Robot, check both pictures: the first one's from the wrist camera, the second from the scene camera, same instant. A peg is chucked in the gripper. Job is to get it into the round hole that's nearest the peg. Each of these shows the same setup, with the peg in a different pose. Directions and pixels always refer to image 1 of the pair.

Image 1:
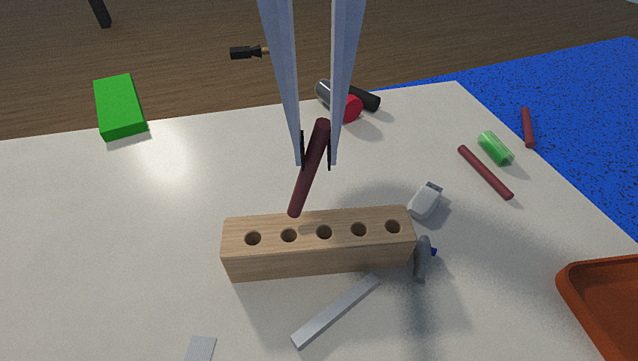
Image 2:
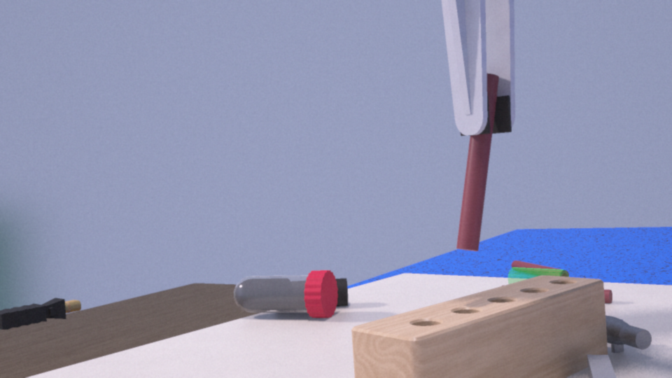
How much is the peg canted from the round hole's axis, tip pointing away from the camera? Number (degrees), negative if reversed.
2.8
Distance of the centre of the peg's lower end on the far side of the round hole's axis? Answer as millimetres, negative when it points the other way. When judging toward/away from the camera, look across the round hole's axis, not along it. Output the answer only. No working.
0.9
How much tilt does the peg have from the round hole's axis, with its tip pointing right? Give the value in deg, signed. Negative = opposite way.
-14.0
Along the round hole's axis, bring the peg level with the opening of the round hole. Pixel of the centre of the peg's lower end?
(295, 233)

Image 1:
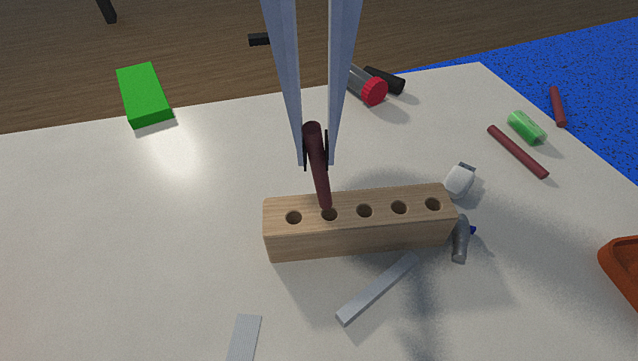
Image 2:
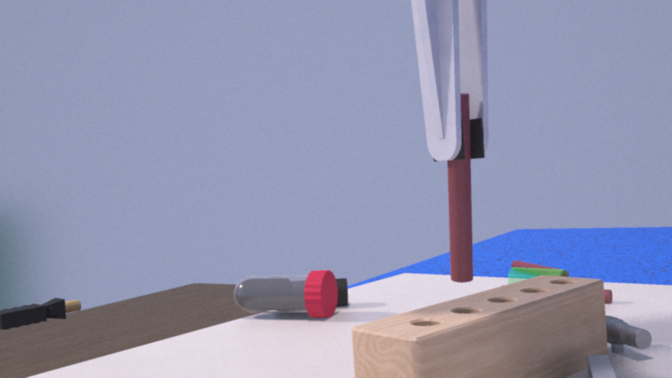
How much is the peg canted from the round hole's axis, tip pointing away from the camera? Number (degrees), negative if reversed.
8.7
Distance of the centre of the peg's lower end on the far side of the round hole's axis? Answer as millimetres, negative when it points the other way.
-1.3
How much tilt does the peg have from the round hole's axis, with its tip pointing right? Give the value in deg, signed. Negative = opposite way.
5.4
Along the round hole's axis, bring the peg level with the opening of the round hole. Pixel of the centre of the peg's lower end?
(325, 215)

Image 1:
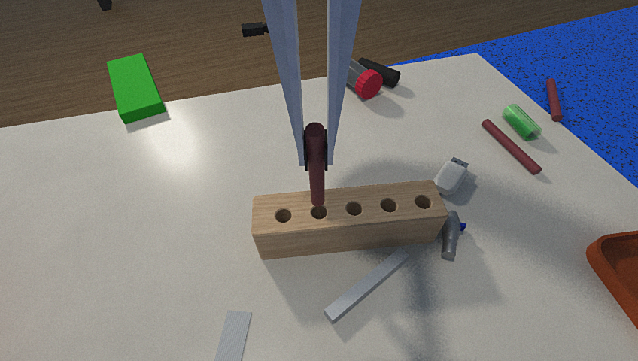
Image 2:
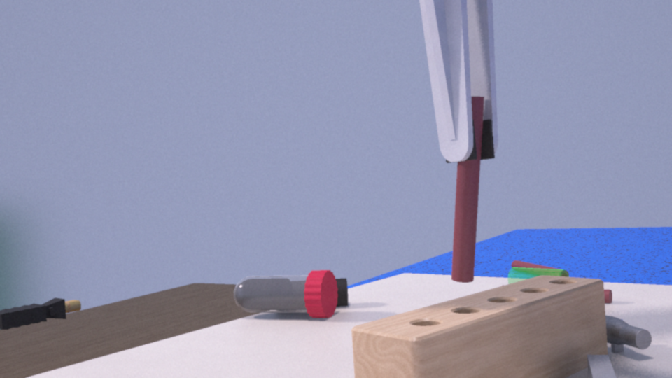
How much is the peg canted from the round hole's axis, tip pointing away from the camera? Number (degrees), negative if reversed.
9.3
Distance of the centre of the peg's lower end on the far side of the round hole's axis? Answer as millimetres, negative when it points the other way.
0.5
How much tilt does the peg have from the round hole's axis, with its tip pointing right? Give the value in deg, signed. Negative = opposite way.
0.4
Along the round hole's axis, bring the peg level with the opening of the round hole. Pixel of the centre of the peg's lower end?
(318, 211)

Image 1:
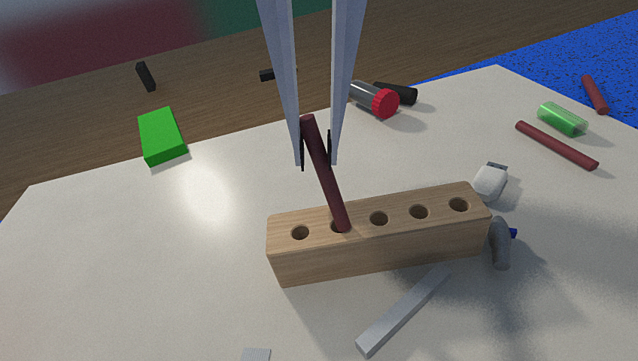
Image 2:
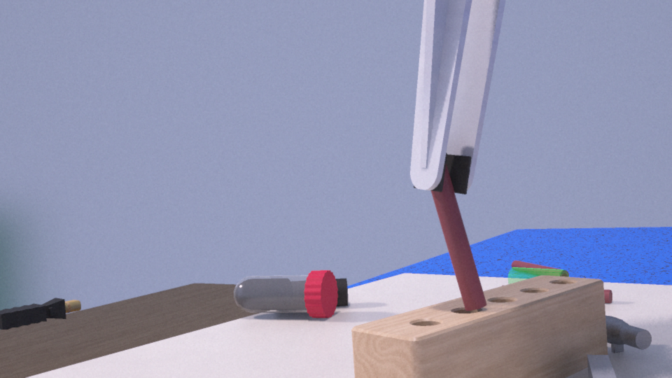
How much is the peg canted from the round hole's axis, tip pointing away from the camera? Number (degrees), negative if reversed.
-9.1
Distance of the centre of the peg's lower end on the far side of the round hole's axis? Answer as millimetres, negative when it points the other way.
-2.7
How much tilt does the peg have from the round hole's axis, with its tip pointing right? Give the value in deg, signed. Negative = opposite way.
8.4
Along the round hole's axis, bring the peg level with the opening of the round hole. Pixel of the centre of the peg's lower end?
(344, 228)

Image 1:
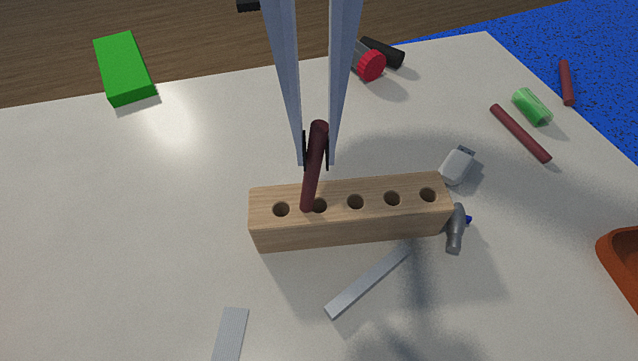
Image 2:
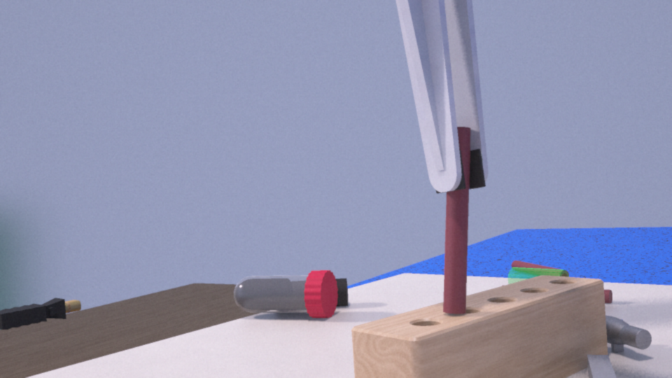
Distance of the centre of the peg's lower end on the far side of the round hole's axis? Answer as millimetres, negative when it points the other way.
-1.0
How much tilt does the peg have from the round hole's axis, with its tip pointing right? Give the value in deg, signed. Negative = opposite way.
-7.6
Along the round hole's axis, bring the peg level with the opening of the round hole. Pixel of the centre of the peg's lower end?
(306, 207)

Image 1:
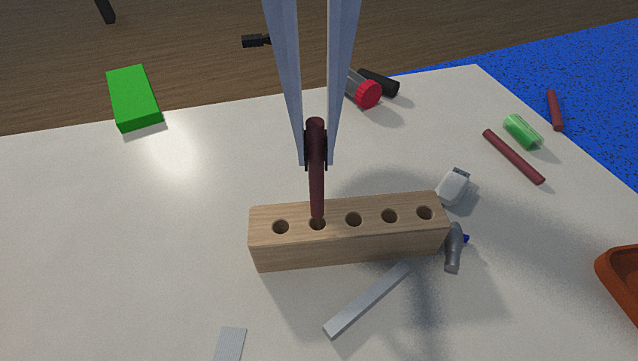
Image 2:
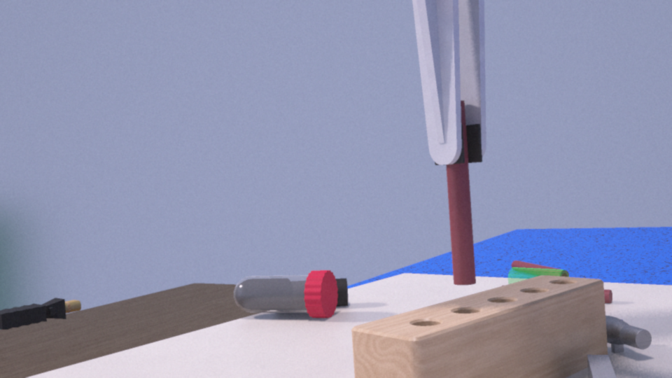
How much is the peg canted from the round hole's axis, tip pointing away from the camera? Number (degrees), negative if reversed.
0.0
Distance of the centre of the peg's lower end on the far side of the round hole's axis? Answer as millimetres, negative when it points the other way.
0.0
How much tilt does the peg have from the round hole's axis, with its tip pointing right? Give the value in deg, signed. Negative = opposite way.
0.0
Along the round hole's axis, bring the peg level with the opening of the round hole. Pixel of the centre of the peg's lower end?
(317, 222)
